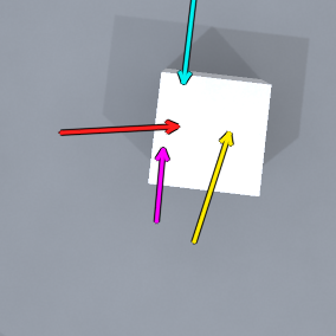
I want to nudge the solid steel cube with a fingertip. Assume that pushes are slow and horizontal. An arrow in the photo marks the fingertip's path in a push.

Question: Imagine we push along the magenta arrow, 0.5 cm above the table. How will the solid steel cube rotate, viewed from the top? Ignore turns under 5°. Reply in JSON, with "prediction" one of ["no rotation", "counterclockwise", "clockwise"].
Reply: {"prediction": "clockwise"}
